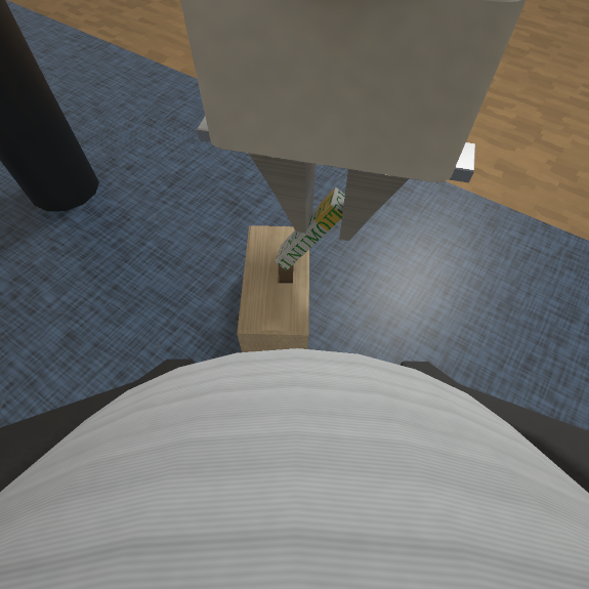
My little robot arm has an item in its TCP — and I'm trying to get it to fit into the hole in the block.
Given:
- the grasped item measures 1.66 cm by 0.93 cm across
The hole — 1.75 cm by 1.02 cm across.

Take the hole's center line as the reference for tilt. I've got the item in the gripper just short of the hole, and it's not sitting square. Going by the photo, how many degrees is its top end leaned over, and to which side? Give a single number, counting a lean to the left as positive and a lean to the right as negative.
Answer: -35°
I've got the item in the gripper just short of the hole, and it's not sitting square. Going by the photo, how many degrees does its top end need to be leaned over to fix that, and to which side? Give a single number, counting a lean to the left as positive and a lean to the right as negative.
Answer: 35°
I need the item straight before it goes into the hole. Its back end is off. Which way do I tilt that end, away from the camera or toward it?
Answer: Away from the camera.
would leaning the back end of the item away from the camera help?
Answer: yes
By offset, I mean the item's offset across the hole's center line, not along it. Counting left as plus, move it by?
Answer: -1 mm
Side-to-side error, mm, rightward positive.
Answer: -1 mm
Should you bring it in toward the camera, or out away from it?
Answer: In toward the camera
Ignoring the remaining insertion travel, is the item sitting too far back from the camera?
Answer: Yes.
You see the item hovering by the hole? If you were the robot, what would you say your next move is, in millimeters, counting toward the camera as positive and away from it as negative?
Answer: +3 mm
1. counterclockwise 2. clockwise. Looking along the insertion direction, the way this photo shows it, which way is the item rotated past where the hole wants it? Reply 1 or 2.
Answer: 2
